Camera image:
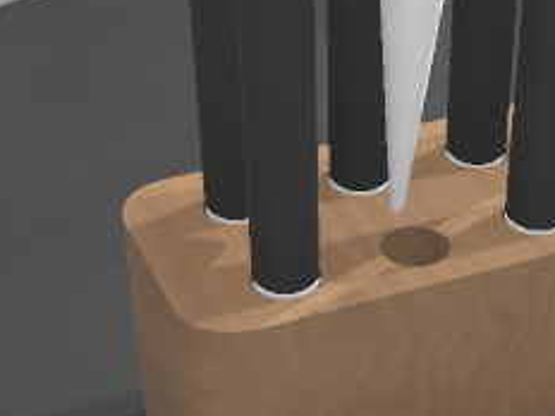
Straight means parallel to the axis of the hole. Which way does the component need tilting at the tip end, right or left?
Right
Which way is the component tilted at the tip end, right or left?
Left
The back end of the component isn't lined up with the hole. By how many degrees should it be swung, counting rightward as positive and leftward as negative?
-2°
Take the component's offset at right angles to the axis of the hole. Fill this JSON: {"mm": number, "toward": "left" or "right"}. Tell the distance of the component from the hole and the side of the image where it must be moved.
{"mm": 3.4, "toward": "right"}
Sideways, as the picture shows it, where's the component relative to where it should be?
Too far left
